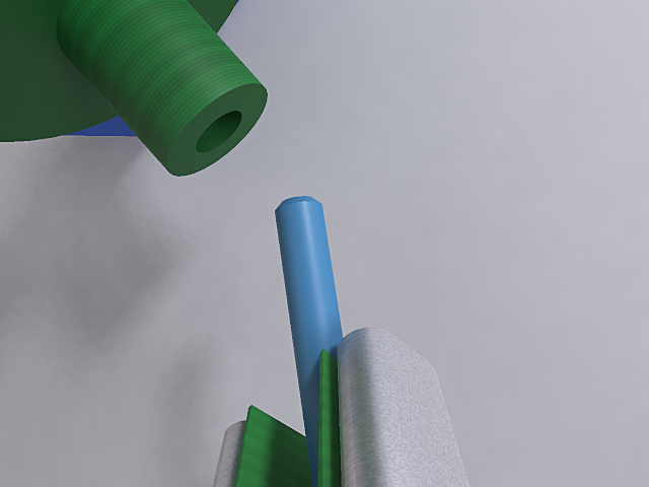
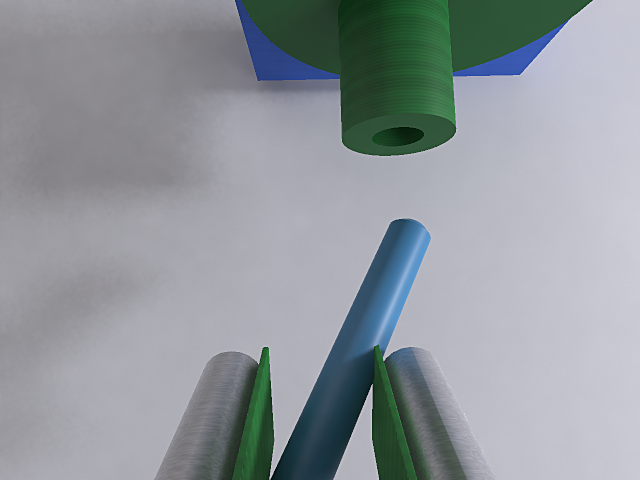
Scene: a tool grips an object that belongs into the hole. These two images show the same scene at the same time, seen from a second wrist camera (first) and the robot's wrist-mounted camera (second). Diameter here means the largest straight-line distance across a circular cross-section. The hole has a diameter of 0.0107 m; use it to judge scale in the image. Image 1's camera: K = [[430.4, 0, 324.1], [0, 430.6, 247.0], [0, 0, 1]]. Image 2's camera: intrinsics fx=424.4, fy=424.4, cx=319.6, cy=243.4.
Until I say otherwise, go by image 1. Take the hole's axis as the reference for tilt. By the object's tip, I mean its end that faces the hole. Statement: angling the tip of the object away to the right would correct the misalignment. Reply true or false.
false

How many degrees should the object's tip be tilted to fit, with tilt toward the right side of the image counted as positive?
-33°

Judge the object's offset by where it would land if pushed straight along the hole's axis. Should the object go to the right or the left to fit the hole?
It should go to the left.

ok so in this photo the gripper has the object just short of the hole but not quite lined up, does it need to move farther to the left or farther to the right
farther to the left

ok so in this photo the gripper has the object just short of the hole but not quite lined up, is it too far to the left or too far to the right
too far to the right

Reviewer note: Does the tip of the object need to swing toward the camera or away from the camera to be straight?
The tip needs to swing 10° toward the camera.
